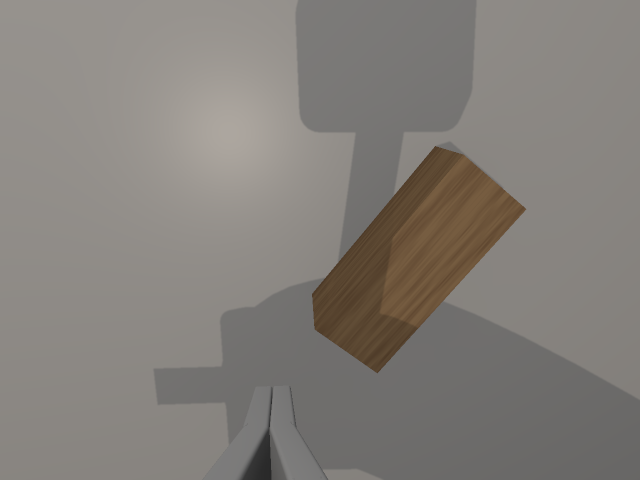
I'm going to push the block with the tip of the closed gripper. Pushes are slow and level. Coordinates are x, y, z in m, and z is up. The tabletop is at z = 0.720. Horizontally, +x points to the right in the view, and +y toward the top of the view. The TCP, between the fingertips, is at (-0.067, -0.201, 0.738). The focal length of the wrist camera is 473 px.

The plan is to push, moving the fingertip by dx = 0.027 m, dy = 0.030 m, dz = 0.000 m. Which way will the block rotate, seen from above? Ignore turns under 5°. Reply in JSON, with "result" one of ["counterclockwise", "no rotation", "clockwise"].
{"result": "no rotation"}
